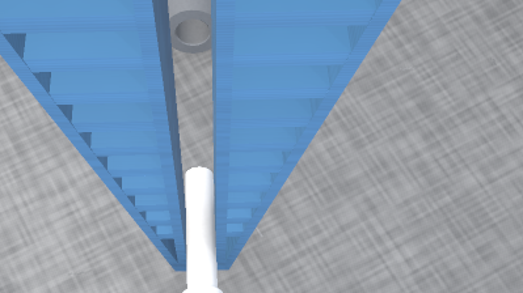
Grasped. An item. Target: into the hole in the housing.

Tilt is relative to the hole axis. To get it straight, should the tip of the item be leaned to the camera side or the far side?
Lean it 7° to the camera side.

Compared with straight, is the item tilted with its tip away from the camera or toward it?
It's tilted with its tip away from the camera.
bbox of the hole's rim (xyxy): [176, 20, 209, 44]
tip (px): (199, 175)
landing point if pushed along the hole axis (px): (193, 36)
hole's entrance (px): (192, 32)
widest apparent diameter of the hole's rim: 33 px
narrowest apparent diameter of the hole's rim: 25 px

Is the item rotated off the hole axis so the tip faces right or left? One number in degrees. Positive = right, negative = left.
0

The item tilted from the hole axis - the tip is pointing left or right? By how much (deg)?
0 degrees
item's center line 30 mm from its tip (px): (202, 291)
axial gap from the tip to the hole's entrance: 3.9 cm
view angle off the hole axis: 48 degrees
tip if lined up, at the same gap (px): (198, 173)
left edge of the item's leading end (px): (185, 175)
